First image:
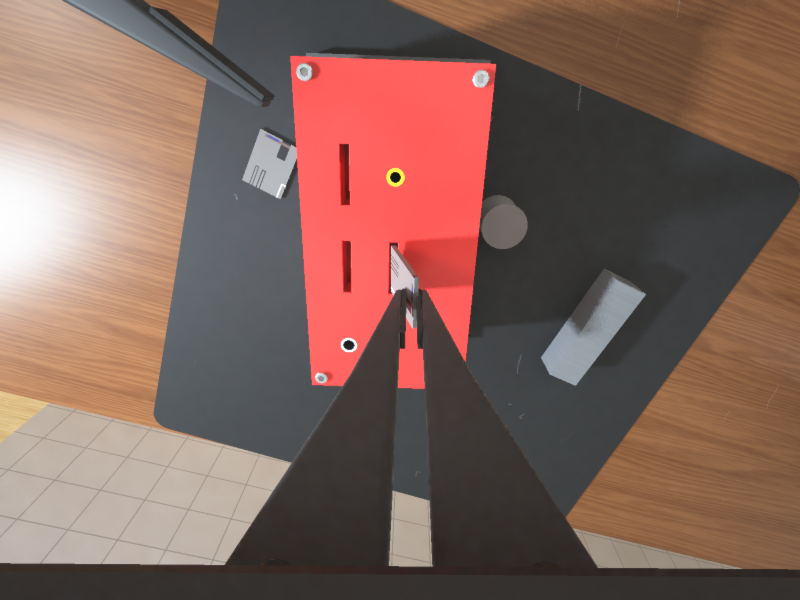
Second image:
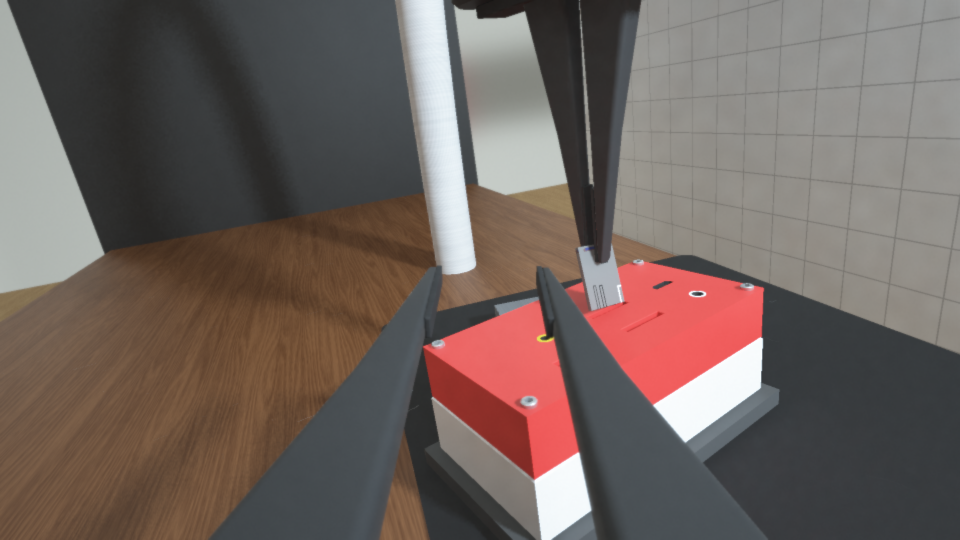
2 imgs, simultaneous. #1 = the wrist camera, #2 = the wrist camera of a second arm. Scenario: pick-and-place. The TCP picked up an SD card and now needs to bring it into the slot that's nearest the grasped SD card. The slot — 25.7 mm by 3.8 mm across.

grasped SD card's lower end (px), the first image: (393, 268)
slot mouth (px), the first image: (393, 269)
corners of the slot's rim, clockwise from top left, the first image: (389, 242), (398, 242), (396, 294), (388, 293)
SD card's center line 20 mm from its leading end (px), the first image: (406, 289)
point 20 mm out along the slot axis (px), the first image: (391, 285)
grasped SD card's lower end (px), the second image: (607, 306)
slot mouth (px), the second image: (608, 309)
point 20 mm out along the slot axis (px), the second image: (606, 272)
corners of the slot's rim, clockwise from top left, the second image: (587, 316), (622, 300), (628, 302), (592, 318)
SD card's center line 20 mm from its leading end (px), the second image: (598, 267)
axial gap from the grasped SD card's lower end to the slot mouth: 1.9 mm
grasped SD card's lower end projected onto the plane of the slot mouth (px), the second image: (607, 309)
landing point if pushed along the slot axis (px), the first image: (393, 267)
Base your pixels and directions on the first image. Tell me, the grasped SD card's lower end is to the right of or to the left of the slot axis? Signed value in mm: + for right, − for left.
-0.1
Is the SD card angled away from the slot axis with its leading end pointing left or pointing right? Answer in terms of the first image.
left
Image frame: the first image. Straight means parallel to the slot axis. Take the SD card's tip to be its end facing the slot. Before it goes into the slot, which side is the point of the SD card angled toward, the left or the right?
It's angled toward the left.
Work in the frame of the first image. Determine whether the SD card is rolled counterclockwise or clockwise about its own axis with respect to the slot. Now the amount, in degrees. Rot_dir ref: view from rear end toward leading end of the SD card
2° counterclockwise
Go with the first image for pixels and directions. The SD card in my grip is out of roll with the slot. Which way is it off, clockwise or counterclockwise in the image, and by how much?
Counterclockwise, by 2°.
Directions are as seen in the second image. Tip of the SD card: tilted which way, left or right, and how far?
9° to the right
